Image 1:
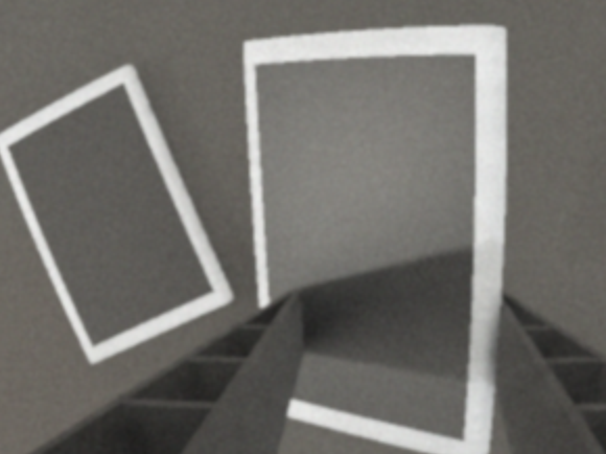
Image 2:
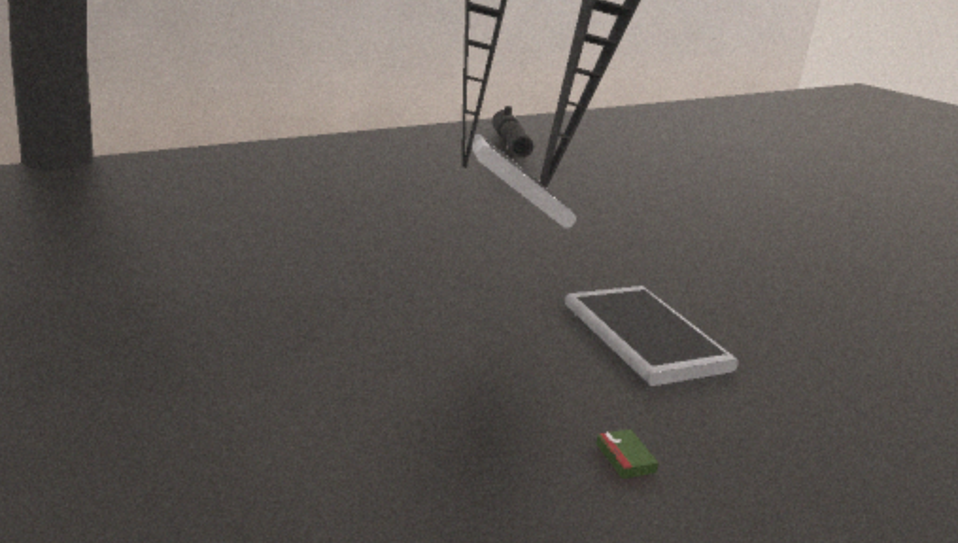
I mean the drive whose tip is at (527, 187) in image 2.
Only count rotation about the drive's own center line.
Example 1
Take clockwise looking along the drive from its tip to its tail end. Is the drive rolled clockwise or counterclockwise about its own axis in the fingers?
clockwise

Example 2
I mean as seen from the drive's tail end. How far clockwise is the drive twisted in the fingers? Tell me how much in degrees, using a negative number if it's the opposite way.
-24

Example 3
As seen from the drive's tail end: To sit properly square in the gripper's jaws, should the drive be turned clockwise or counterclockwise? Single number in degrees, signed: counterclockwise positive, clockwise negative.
-24

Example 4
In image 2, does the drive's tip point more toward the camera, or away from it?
toward

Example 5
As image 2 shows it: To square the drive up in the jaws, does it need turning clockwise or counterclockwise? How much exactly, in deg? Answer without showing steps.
24° counterclockwise
